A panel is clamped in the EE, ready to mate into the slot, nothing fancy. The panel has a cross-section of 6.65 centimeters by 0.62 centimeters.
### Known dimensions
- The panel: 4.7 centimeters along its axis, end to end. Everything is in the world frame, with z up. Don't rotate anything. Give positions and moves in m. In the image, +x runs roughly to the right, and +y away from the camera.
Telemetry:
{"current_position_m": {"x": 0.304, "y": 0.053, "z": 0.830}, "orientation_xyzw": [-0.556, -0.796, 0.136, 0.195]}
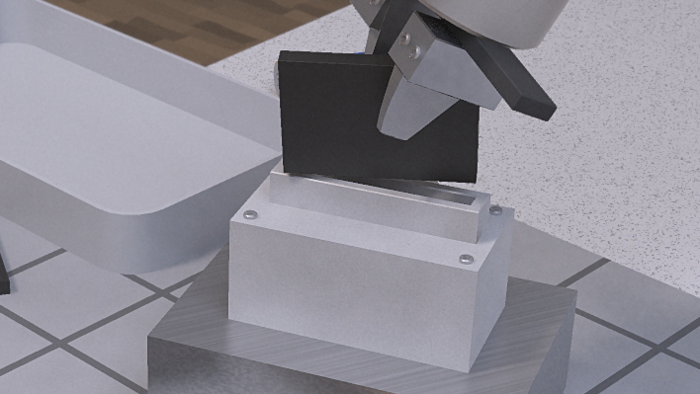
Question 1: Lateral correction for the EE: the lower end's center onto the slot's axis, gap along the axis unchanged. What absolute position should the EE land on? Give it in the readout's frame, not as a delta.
{"x": 0.304, "y": 0.053, "z": 0.830}
